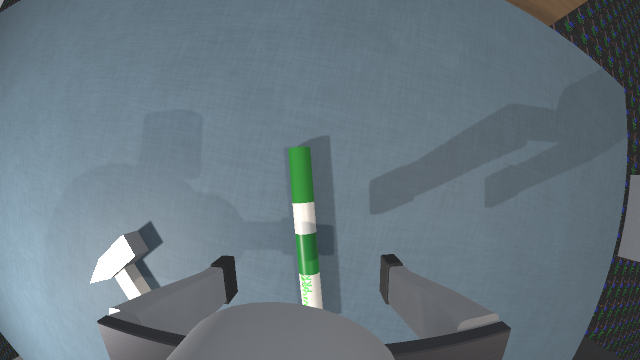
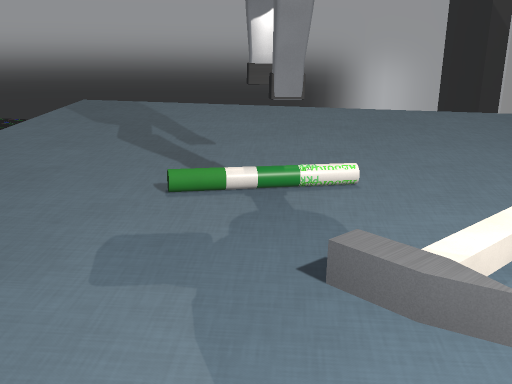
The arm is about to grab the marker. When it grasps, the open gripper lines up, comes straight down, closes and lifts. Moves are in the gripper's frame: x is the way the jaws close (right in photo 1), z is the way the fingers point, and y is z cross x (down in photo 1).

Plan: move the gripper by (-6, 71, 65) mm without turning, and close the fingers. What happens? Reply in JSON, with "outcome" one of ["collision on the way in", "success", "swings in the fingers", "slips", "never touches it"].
{"outcome": "success"}

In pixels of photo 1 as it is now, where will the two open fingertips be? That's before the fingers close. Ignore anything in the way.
(261, 323) and (353, 324)

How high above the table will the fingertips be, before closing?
5 mm

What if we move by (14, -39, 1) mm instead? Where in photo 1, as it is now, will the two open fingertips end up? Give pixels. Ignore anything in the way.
(256, 203) and (405, 200)

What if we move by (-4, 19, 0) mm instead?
(233, 303) and (371, 304)

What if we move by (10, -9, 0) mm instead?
(253, 259) and (399, 256)

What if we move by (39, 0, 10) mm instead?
(308, 270) and (439, 262)

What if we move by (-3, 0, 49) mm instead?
(253, 251) and (361, 249)

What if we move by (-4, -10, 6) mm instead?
(231, 254) and (370, 254)

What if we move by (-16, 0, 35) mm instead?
(230, 256) and (345, 256)

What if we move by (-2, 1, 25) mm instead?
(245, 262) and (368, 261)
